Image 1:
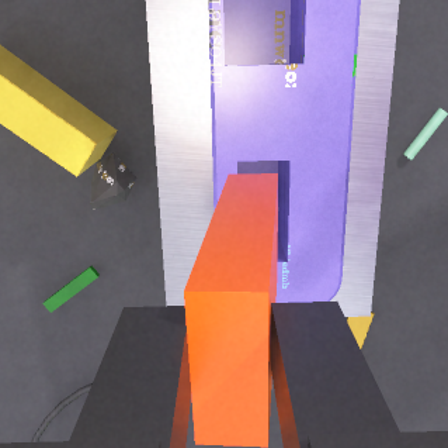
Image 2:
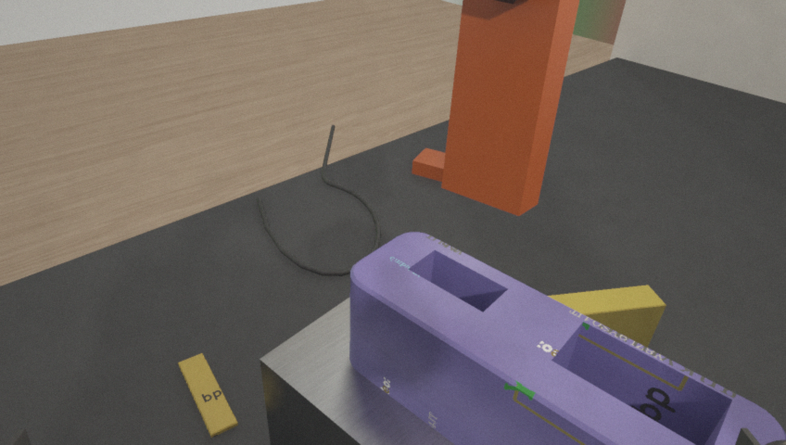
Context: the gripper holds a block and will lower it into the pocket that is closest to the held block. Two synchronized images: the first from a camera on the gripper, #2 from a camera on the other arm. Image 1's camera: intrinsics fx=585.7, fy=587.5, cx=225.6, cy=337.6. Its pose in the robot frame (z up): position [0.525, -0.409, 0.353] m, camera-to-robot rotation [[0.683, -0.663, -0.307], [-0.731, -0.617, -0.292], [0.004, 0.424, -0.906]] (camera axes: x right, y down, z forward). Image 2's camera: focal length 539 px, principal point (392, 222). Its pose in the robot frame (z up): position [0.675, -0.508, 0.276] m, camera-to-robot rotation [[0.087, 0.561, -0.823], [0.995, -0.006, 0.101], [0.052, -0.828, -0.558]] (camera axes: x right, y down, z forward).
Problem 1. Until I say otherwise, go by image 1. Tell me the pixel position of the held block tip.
(253, 228)
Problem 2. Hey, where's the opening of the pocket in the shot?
(263, 213)
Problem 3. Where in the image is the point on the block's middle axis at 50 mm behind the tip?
(242, 294)
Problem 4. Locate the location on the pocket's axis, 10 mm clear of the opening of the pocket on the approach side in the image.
(265, 219)
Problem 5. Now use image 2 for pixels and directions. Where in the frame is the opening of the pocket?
(457, 278)
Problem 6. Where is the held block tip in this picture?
(488, 195)
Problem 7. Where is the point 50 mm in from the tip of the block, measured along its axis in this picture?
(508, 67)
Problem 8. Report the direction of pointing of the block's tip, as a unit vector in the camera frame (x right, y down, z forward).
[-0.06, 0.89, 0.45]
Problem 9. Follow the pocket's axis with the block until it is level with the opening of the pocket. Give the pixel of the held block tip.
(474, 278)
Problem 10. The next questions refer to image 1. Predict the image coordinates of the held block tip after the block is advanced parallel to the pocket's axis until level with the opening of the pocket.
(248, 200)
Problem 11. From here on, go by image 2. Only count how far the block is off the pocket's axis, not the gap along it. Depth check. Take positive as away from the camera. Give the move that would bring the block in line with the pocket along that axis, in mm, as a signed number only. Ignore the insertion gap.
-2.6
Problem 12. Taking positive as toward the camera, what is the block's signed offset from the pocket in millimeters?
-2.6 mm
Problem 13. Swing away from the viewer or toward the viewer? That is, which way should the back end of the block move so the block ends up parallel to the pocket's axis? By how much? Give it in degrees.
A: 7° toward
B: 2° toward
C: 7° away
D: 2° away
A
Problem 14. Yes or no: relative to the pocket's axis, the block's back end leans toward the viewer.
No
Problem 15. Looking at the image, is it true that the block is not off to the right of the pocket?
No
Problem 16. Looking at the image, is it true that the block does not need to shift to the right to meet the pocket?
Yes
